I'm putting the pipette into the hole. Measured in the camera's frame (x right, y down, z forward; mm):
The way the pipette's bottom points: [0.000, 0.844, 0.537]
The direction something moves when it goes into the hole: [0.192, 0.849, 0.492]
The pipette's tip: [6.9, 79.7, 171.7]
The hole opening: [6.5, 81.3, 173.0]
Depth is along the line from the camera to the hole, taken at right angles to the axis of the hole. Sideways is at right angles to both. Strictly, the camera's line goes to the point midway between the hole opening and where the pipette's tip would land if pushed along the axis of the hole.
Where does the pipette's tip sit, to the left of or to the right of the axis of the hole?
Right
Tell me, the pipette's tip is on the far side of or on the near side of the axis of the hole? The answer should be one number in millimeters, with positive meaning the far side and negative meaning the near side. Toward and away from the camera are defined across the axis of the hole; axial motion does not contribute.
-0.5
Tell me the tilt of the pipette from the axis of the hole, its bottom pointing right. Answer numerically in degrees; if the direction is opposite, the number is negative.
-10.3
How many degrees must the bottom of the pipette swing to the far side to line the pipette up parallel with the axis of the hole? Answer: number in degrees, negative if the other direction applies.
-4.7
